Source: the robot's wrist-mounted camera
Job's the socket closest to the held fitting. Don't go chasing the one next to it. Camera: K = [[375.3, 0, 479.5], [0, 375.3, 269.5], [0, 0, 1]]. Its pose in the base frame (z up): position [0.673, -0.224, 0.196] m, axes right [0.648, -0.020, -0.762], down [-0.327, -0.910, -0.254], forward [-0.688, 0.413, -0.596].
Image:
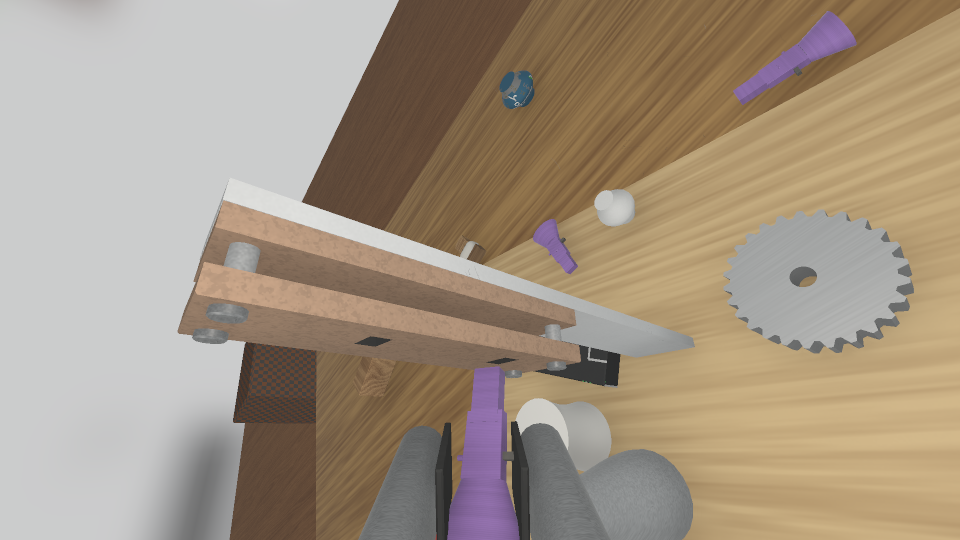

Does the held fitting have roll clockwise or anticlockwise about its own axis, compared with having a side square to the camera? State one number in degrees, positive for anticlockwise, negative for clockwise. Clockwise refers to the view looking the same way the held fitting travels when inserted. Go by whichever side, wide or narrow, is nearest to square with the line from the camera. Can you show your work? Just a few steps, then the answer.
Across its tip, its midline runs from (477, 371) to (502, 369)
Square to the camera, that would run from (476, 369) to (503, 371)
So it's rolled about 24° anticlockwise
Answer: 24
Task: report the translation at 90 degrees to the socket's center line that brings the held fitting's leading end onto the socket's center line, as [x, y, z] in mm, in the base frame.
[-0.1, 0.0, -5.0]
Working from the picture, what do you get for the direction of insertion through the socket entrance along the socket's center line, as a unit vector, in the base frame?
[0.00, 1.00, 0.00]
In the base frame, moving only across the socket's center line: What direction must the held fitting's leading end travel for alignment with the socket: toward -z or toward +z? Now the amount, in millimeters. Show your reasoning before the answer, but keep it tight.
Move to the right ≈ 3.6 mm, along [0.68, 0.00, -0.73]
Move further from the camera ≈ 3.5 mm, along [-0.73, 0.00, -0.68]
z: 3.6 × -0.73 + 3.5 × -0.68 = -5.0 mm
Answer: -z, 5.0 mm
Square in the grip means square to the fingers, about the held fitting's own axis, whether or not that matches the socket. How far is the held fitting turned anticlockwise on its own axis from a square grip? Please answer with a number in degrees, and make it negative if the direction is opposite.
23
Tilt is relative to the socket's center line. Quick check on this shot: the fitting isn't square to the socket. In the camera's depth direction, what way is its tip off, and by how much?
Away from the camera, 12°
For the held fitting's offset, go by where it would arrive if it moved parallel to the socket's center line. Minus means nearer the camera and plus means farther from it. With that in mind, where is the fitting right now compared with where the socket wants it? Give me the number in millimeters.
-3.5 mm
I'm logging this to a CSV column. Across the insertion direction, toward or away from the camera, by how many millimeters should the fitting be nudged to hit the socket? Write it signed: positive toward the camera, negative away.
-3.5
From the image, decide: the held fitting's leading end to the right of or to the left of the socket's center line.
left
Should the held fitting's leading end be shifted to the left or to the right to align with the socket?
right
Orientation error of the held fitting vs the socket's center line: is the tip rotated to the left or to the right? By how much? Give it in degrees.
right, 5 degrees
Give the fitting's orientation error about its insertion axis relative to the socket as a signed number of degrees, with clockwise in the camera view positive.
25°
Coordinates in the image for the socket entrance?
(501, 361)
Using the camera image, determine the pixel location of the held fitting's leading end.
(489, 370)
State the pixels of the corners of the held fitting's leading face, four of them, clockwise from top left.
(474, 368), (499, 366), (505, 371), (480, 374)
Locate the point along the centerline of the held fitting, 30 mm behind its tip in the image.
(482, 489)
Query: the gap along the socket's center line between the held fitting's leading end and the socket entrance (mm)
3.2 mm
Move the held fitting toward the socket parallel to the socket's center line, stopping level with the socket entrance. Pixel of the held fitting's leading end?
(489, 359)
